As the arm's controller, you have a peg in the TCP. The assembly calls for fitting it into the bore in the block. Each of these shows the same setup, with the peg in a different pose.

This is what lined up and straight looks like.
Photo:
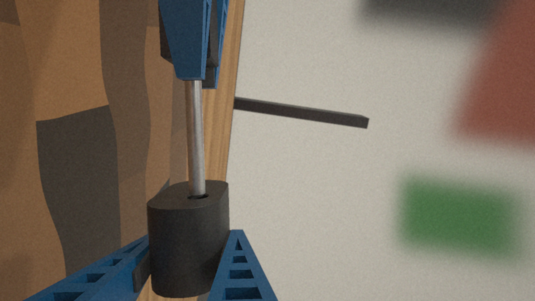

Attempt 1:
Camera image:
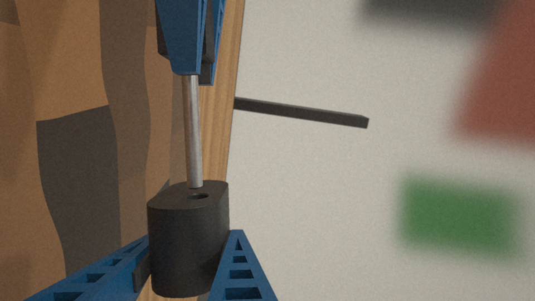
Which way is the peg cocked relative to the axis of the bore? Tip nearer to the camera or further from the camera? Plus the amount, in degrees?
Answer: further, 1°
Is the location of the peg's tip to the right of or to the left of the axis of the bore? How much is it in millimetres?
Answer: left, 0.6 mm
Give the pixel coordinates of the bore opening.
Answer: (197, 196)
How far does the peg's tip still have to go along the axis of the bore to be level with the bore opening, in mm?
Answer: 1.6 mm

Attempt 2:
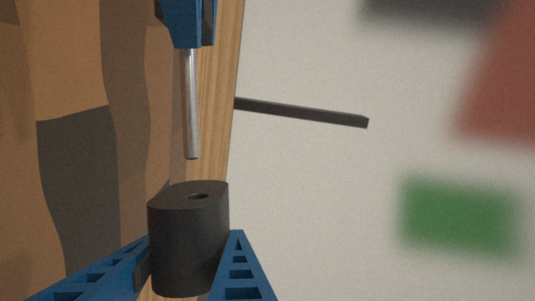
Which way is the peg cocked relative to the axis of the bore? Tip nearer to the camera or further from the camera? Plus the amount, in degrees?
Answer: 0°
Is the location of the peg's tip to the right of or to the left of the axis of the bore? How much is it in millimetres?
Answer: left, 1.1 mm
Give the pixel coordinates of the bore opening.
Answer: (197, 196)
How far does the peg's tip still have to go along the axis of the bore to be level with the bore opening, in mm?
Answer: 10.1 mm

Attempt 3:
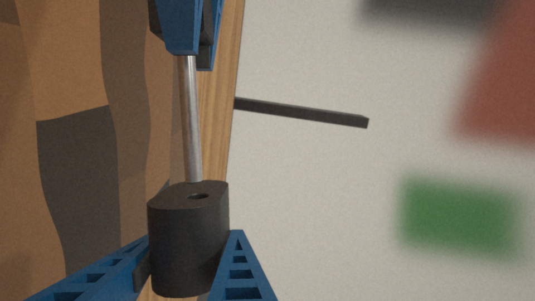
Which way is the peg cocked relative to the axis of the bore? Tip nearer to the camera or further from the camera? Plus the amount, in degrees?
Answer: 0°
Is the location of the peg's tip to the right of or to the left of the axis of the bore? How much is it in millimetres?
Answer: left, 0.7 mm
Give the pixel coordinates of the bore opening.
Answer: (197, 196)
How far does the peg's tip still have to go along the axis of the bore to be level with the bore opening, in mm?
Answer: 4.7 mm

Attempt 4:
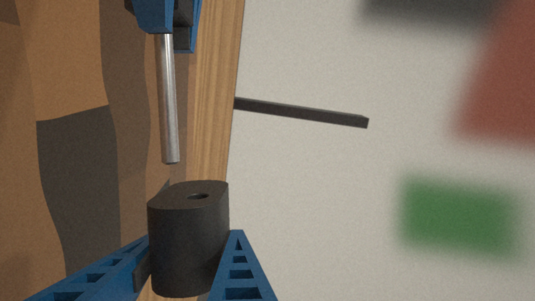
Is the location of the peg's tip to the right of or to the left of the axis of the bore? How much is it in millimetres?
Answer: left, 6.5 mm
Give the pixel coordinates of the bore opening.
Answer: (197, 196)
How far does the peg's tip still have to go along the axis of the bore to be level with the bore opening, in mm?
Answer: 9.8 mm

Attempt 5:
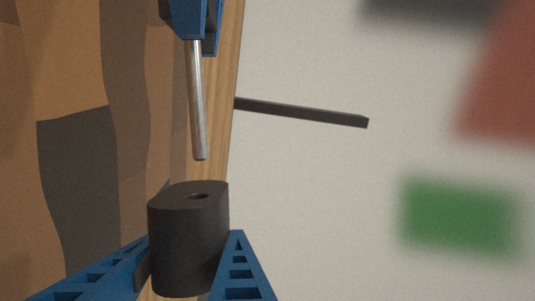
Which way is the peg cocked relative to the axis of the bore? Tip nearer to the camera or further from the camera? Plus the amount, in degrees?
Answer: nearer, 1°
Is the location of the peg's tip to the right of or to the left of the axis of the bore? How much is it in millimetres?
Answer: right, 1.3 mm
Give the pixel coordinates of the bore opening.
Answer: (197, 196)
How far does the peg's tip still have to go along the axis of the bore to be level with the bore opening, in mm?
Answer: 9.9 mm

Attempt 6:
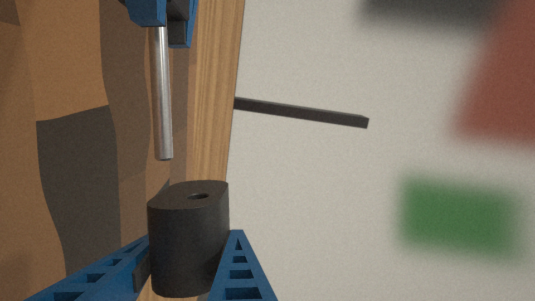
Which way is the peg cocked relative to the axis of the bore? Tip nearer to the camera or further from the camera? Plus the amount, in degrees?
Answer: 0°
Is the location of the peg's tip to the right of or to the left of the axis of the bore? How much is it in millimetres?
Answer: left, 8.0 mm
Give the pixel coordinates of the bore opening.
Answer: (197, 196)
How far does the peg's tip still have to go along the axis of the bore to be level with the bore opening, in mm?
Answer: 10.9 mm

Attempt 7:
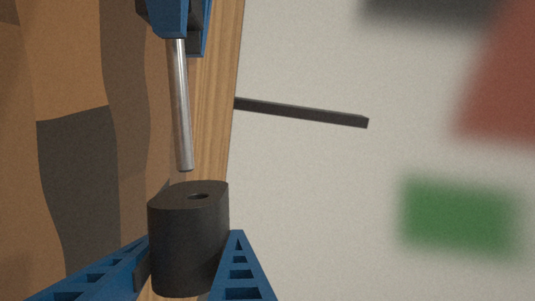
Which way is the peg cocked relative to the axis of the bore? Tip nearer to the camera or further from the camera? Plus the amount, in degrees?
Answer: nearer, 1°
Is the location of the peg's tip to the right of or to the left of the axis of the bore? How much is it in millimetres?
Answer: left, 2.7 mm
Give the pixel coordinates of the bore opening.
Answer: (197, 196)
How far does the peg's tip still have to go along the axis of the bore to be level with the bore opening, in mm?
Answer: 8.1 mm
